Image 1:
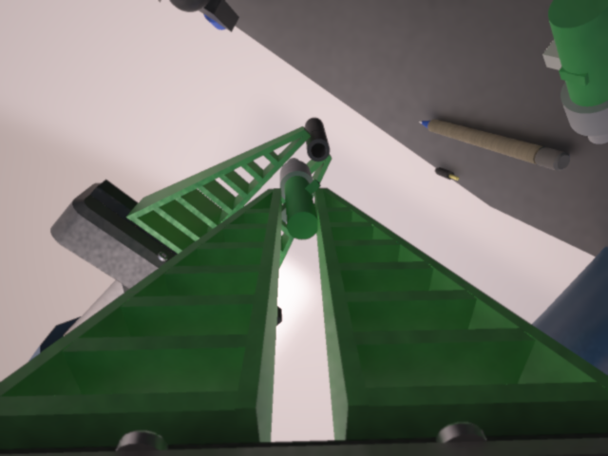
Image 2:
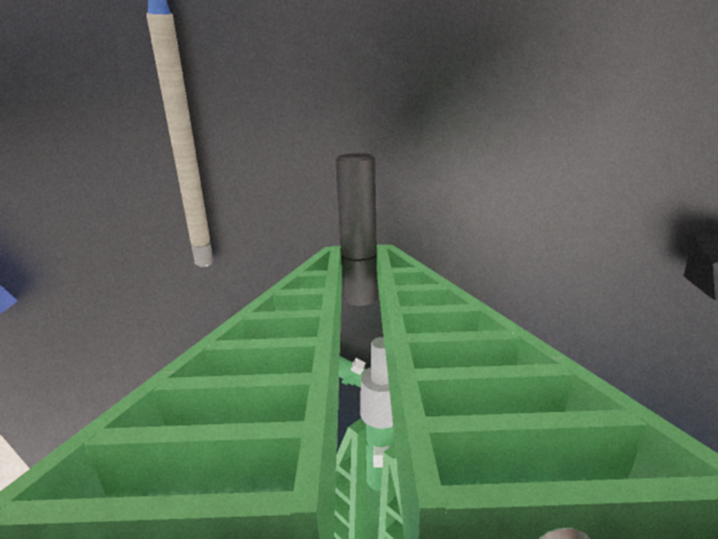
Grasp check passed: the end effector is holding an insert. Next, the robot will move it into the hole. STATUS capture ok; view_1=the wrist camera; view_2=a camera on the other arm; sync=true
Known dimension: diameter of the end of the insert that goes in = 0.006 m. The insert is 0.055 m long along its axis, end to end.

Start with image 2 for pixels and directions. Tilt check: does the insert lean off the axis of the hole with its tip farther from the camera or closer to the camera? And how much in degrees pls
Closer, 3 deg
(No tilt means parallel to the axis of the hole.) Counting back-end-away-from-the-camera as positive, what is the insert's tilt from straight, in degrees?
3 degrees
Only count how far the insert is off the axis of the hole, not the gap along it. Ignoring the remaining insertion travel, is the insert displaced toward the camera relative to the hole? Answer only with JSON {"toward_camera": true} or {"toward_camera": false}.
{"toward_camera": true}
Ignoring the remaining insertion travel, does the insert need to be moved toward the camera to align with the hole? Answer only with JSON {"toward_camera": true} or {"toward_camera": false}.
{"toward_camera": false}
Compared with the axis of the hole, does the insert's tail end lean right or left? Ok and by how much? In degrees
Left, 1 deg
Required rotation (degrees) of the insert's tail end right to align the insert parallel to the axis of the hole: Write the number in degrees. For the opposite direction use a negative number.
1
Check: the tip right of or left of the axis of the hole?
Right
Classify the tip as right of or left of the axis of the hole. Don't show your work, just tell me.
Right
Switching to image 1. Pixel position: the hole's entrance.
(318, 150)
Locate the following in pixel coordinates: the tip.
(293, 164)
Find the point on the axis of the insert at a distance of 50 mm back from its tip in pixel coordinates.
(301, 218)
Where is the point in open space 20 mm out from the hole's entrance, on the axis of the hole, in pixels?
(321, 166)
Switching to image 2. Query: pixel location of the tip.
(381, 342)
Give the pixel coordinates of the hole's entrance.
(360, 297)
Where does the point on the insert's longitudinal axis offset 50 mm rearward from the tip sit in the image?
(380, 467)
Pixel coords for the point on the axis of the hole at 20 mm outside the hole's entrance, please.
(362, 355)
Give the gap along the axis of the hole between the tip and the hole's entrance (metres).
0.0098 m
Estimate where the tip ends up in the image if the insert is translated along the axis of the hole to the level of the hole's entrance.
(381, 312)
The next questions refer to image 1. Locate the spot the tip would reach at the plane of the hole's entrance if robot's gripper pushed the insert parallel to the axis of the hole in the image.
(293, 156)
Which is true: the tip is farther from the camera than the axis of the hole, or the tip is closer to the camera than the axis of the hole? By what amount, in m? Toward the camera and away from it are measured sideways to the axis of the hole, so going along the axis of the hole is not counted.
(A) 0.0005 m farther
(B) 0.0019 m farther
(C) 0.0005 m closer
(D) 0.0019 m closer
B
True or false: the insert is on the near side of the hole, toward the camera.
False
